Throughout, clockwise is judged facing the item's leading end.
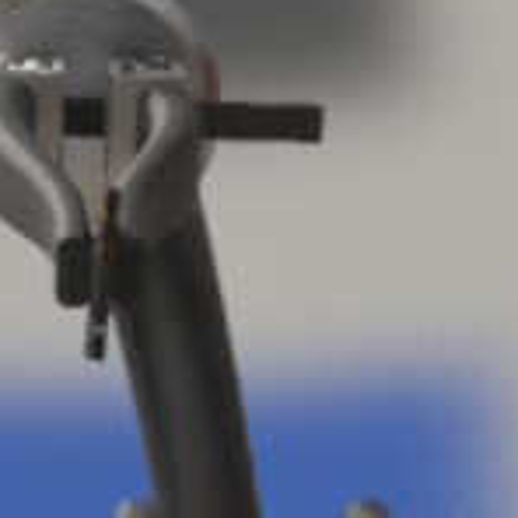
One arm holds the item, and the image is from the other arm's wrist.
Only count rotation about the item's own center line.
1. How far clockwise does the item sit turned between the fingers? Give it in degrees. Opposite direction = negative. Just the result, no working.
5
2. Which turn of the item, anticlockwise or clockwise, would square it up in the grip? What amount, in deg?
Anticlockwise, 5°
